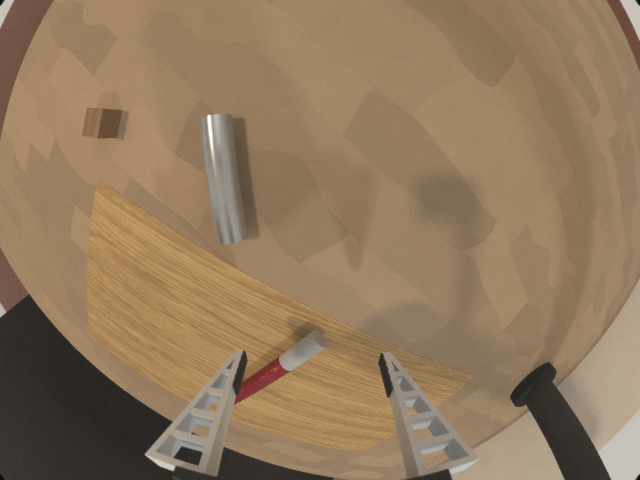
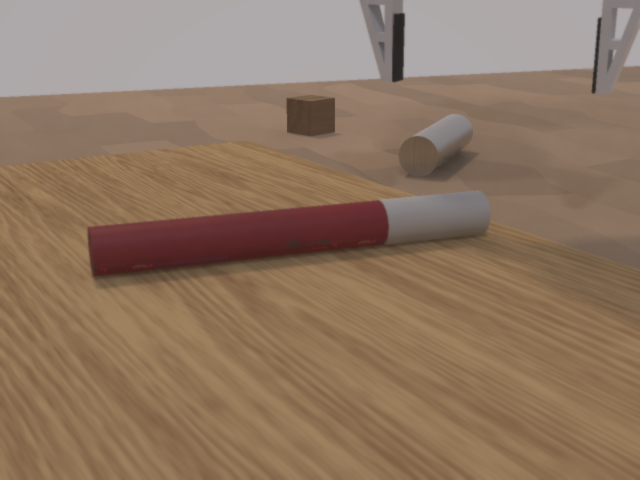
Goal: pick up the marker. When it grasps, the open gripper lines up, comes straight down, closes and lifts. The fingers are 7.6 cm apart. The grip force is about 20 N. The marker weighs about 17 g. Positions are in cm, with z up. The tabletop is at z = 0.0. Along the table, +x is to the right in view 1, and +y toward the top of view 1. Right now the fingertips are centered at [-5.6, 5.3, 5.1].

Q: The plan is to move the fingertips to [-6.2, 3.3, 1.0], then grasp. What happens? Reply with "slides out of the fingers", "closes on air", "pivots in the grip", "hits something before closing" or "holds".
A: slides out of the fingers
